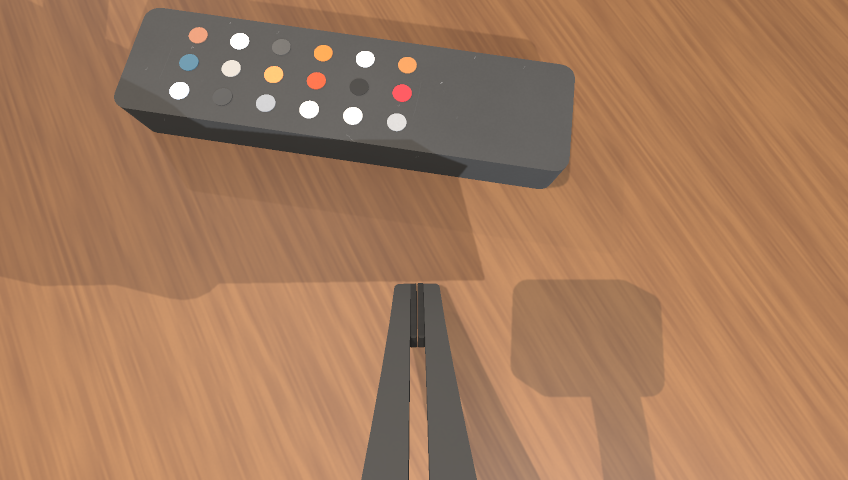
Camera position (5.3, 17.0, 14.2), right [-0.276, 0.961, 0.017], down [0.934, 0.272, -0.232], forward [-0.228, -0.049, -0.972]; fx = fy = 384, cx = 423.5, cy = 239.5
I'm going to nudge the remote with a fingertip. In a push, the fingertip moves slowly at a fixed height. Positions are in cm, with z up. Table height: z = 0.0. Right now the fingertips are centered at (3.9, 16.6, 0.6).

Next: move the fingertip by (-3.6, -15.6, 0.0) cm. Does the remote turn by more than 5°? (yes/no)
no
